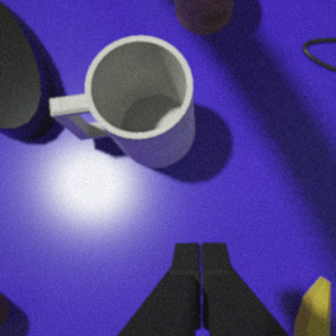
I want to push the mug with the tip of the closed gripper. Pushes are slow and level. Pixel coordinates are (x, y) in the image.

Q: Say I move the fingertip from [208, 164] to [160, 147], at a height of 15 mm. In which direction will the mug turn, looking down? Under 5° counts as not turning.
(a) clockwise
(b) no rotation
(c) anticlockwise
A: a
